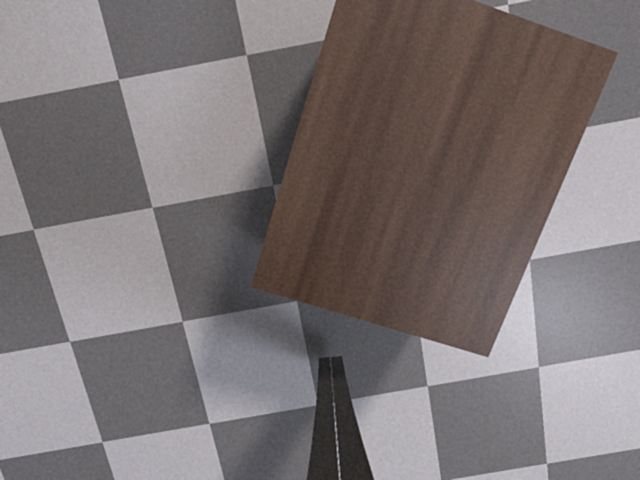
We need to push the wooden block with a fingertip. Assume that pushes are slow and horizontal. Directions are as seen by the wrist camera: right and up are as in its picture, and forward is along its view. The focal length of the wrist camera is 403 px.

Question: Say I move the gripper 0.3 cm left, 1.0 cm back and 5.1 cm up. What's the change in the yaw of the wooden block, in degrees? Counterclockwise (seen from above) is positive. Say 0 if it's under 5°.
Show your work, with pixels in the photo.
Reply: The push goes from [330, 365] to [321, 202].
In the photo, it goes mostly up.
The center of mass is at [404, 172]. Projected to the push's height, it's at [393, 171].
The push's line passes left of the center of mass.
Pushing up, left of the center of mass, turns it clockwise.
Answer: -22
